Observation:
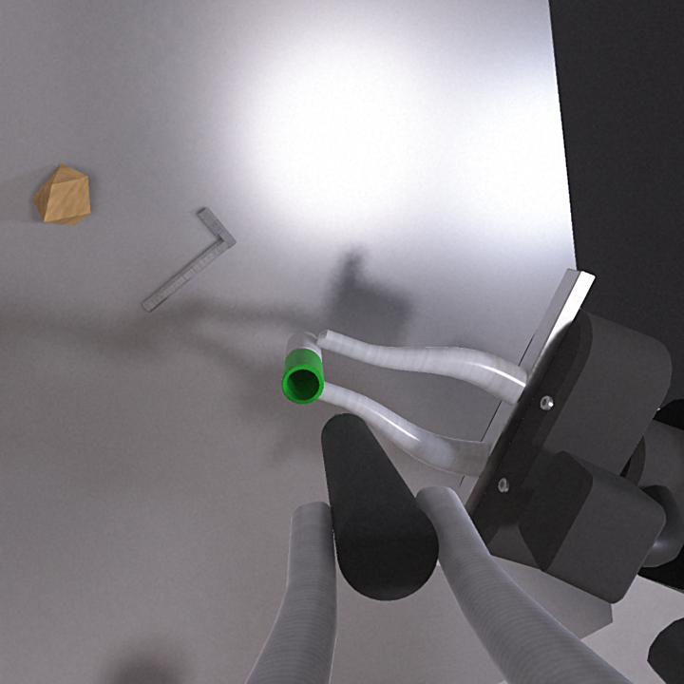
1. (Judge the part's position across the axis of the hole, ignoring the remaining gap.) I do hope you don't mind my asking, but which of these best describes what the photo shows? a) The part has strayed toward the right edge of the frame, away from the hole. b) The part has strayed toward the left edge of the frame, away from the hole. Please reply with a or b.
a
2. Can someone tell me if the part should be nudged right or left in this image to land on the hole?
It should be nudged left.
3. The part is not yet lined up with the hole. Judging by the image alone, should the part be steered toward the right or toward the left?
Toward the left
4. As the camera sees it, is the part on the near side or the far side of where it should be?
the far side
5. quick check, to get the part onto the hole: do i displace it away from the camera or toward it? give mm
toward the camera, 14 mm
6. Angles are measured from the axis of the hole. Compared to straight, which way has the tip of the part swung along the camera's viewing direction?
Away from the camera
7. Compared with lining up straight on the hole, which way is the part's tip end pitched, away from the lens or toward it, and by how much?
Away from the lens, 14.3°
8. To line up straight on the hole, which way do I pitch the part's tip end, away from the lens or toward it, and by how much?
Toward the lens, 14.3°
